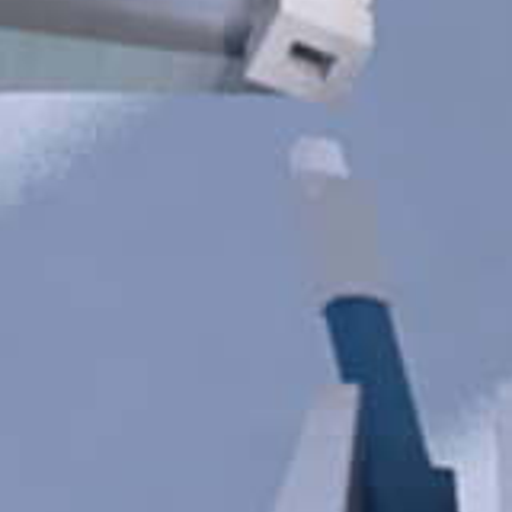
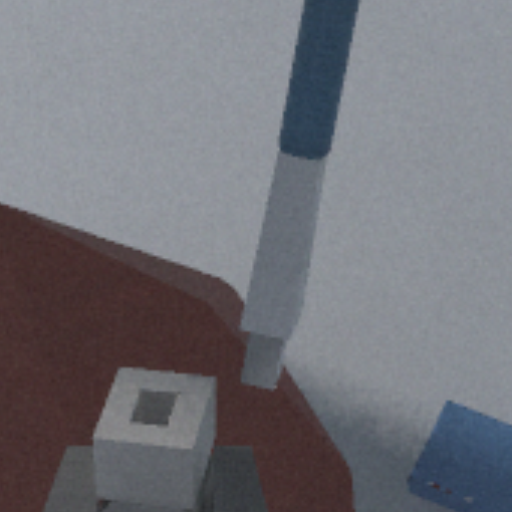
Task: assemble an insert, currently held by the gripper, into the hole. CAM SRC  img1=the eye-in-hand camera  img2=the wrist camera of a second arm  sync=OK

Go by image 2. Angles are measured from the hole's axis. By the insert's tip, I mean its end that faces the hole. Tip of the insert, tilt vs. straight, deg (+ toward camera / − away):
14°
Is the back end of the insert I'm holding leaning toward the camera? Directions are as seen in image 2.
No.
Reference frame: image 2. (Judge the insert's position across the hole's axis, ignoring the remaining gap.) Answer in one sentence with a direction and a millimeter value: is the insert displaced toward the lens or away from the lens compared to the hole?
It is displaced 2 mm away from the lens.
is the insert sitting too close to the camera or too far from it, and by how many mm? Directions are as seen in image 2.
too far from the camera, 2 mm
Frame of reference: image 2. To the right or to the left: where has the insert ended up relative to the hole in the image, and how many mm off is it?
To the right, 8 mm
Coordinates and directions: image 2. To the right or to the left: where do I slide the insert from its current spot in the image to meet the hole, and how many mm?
To the left, 8 mm
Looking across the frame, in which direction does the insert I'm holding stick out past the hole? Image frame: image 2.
To the right.
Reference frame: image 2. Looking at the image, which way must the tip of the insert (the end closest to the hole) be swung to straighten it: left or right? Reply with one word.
right
